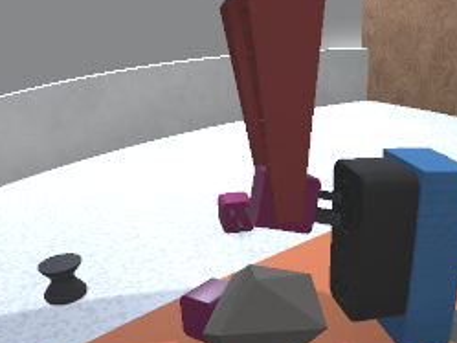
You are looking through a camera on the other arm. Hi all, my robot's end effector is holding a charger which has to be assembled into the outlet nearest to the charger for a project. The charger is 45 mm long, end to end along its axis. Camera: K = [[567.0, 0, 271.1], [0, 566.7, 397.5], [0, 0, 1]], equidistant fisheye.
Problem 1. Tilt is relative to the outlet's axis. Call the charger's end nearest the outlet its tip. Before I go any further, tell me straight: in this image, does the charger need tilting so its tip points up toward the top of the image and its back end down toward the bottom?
Yes
